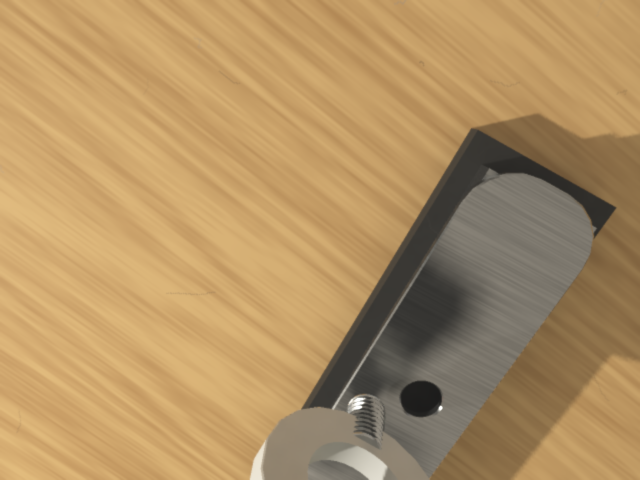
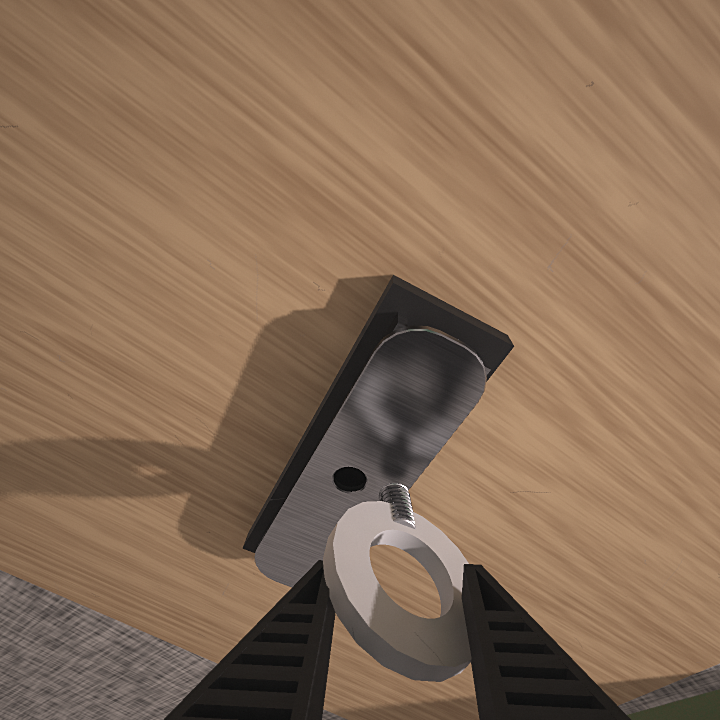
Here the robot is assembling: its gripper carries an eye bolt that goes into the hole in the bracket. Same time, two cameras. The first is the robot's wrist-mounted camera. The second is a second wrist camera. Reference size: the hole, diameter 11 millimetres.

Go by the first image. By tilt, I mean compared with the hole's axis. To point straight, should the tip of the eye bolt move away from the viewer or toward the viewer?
away

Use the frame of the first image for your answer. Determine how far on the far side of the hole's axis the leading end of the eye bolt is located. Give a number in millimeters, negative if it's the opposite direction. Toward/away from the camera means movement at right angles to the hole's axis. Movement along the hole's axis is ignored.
-2.1

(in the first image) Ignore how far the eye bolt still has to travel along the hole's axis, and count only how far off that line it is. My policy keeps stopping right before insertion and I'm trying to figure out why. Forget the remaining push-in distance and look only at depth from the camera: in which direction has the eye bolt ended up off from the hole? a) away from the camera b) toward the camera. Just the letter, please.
b
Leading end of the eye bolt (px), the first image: (366, 409)
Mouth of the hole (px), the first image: (421, 400)
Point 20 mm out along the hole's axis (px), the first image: (431, 449)
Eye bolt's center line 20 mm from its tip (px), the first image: (358, 466)
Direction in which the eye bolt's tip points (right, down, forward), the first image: [0.17, -0.32, 0.93]
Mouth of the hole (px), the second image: (349, 480)
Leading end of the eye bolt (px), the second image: (393, 494)
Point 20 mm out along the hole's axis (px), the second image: (342, 531)
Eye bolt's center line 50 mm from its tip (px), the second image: (418, 666)
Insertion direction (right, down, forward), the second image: [0.06, -0.46, 0.88]
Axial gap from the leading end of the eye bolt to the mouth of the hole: 5.3 mm
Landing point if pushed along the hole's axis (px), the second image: (393, 482)
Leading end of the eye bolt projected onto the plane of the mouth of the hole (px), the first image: (366, 397)

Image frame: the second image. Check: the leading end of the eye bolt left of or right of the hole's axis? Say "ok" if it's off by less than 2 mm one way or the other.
Right

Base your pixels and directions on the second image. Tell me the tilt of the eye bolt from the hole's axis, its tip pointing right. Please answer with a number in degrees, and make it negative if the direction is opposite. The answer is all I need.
-6

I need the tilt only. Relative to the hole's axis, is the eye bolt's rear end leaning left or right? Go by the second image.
Right
